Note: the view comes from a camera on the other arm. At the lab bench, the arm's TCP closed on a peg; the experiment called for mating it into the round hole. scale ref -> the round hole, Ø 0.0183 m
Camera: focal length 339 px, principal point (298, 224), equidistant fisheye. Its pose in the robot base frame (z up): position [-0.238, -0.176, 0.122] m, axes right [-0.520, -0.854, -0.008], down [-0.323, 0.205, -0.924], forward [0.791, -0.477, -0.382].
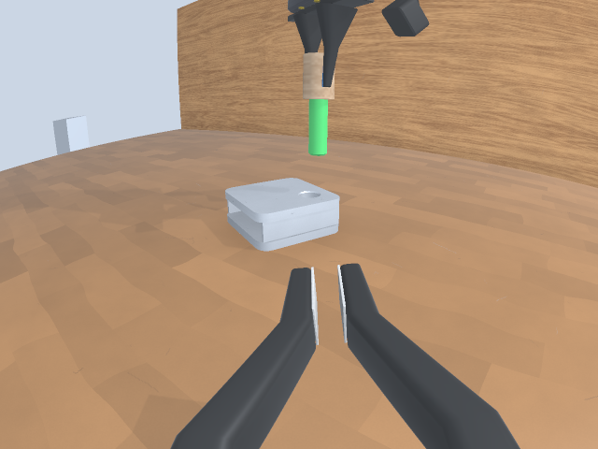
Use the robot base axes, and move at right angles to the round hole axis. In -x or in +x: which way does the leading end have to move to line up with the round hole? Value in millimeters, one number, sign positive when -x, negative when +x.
-1
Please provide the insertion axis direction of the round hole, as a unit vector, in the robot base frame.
[0.00, 0.00, -1.00]
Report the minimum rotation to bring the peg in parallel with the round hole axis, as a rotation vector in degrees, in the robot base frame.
[-1, -1, 0]
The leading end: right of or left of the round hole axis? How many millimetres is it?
Right, 7 mm
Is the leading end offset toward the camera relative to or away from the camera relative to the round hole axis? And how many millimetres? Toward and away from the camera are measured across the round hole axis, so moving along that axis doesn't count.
Hard to tell from this view: probably between 7 mm toward and 5 mm away. I'd look again from closer, or from another side.
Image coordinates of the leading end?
(317, 154)
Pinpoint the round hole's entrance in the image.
(309, 194)
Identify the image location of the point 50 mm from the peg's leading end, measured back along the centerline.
(318, 97)
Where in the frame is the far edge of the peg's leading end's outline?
(317, 153)
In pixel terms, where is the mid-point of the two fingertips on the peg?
(318, 86)
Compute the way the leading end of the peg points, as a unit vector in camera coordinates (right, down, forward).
[-0.01, 0.93, 0.36]
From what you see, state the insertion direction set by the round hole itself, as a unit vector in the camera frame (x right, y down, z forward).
[0.01, 0.92, 0.38]
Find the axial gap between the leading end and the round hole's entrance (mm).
35 mm
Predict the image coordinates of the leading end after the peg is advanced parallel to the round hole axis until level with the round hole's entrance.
(317, 193)
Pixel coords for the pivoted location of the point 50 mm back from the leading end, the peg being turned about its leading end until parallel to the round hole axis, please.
(317, 97)
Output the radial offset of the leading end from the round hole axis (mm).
8 mm
